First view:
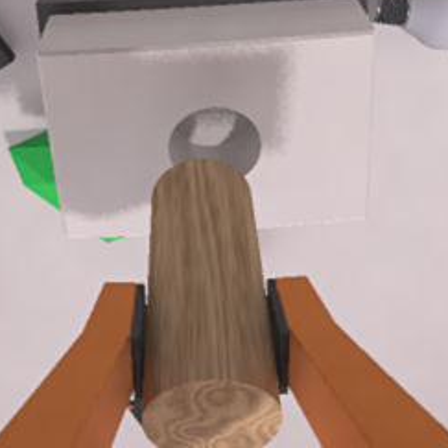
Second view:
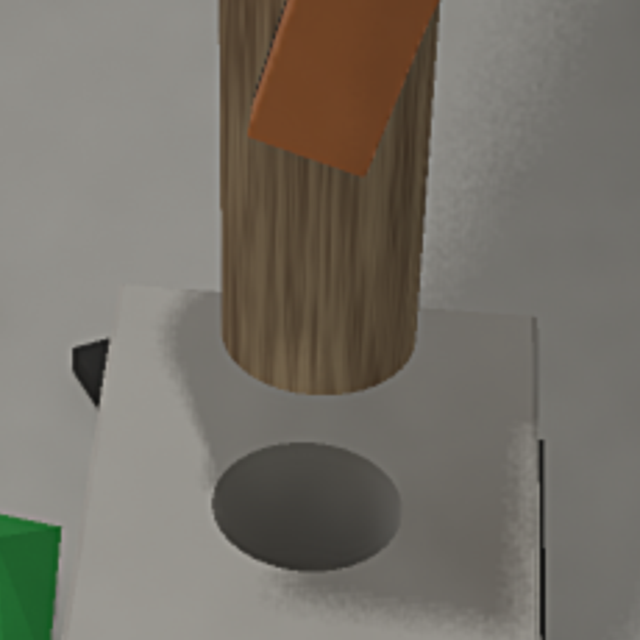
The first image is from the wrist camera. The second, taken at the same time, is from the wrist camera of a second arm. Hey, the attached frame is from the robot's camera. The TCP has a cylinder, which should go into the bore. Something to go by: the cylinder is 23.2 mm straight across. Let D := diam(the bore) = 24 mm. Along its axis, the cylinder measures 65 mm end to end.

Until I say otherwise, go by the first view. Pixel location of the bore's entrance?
x=214, y=147
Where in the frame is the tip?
x=201, y=200
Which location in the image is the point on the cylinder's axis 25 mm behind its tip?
x=205, y=270
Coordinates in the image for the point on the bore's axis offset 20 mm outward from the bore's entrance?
x=218, y=191
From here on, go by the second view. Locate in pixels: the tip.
x=318, y=332
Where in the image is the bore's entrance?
x=307, y=505
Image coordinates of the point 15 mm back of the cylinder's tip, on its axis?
x=322, y=224
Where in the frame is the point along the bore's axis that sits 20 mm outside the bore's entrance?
x=313, y=377
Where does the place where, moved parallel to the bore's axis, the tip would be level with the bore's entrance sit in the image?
x=311, y=484
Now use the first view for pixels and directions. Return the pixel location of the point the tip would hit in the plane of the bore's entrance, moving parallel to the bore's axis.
x=198, y=147
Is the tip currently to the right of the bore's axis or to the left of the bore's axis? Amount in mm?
4.1 mm left
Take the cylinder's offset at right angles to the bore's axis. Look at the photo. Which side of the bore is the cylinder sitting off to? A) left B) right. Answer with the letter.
A
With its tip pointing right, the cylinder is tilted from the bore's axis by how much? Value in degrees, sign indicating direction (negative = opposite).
0.3
